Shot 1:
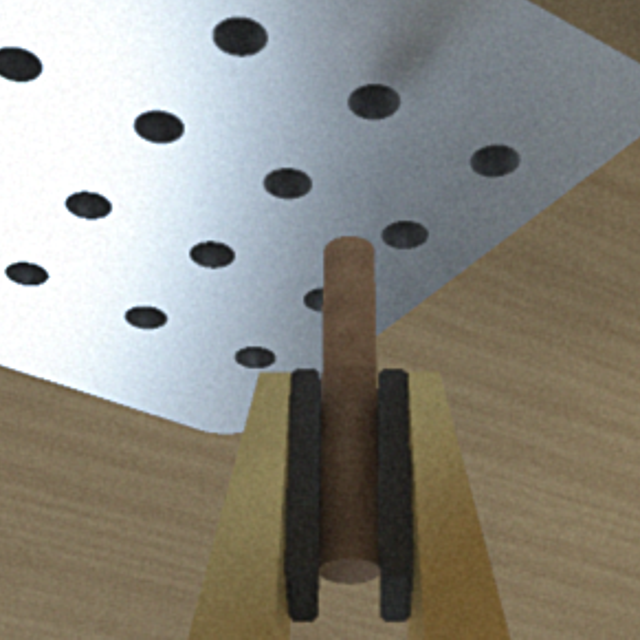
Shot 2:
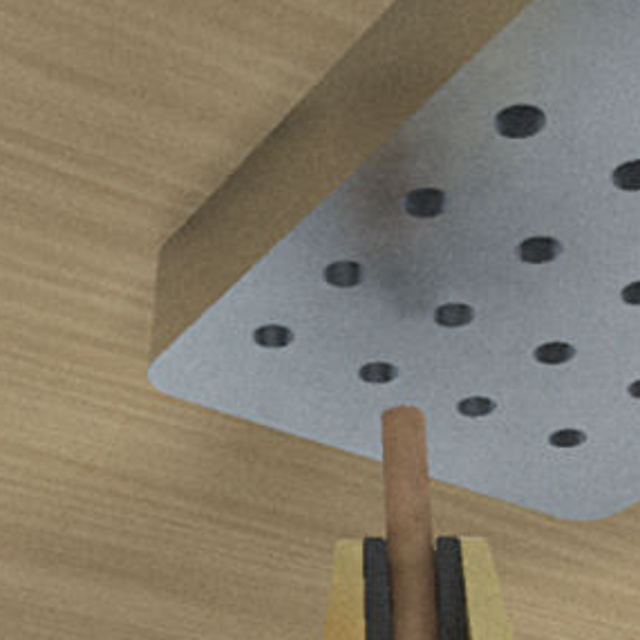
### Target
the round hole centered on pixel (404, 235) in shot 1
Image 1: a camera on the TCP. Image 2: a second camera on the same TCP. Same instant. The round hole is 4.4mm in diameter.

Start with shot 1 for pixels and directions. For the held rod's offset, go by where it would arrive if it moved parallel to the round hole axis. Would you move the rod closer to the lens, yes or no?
No
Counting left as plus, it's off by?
4.8 mm
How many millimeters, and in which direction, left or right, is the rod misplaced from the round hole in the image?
4.8 mm, left
